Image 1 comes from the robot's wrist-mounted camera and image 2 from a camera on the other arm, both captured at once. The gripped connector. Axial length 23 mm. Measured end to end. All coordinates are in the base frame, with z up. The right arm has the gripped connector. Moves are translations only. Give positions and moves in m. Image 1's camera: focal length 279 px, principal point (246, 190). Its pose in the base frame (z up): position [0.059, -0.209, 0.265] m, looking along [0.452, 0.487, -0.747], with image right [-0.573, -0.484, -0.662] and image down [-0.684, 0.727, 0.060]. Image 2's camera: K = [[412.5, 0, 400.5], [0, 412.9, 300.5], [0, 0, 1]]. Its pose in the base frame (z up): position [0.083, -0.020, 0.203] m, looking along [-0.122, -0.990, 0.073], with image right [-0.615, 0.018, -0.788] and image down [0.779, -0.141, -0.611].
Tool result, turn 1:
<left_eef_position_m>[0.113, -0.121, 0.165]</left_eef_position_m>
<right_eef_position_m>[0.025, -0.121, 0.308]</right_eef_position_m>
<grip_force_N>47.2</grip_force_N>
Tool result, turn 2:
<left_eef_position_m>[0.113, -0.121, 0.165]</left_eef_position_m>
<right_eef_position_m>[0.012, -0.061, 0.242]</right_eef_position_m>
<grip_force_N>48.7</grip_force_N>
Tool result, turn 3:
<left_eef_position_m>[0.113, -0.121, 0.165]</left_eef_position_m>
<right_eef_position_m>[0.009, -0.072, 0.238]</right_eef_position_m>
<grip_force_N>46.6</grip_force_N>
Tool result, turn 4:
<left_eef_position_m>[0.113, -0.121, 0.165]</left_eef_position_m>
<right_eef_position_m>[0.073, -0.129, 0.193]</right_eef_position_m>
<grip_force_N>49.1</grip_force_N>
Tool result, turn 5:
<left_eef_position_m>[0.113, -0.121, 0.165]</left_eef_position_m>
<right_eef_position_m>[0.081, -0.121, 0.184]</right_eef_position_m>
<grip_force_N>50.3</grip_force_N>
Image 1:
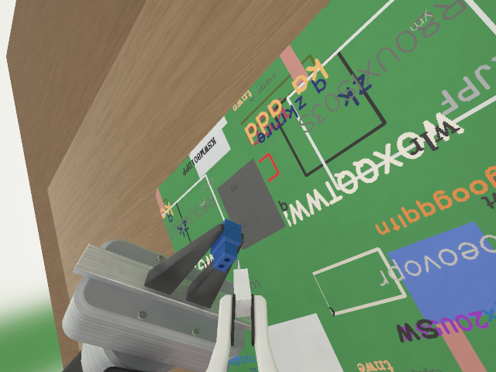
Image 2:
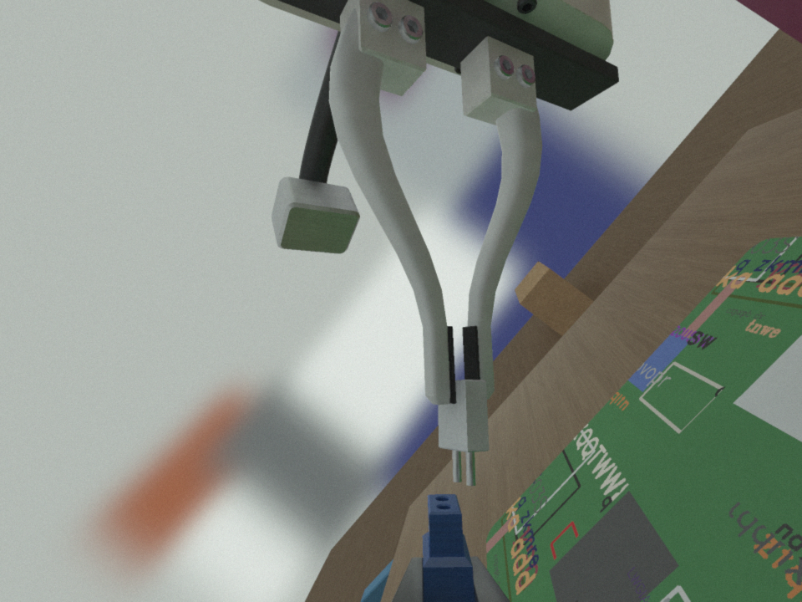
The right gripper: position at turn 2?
[0.012, -0.061, 0.242]
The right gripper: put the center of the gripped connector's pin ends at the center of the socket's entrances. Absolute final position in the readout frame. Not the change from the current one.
[0.086, -0.116, 0.187]
